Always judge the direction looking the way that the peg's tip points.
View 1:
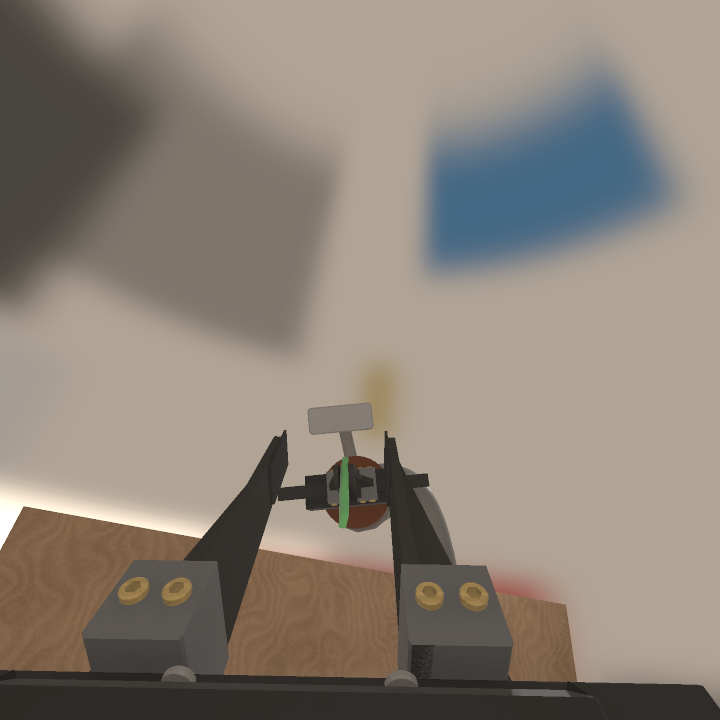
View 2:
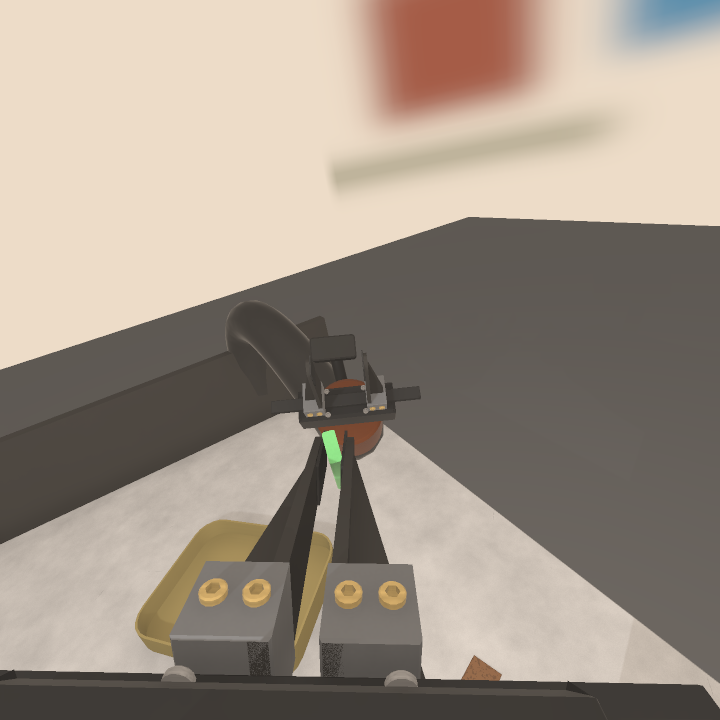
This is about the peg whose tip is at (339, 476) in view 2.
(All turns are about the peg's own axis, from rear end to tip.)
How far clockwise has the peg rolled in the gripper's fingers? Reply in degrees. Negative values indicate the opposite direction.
-18
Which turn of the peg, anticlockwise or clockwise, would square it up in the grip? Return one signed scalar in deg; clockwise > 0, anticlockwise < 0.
18
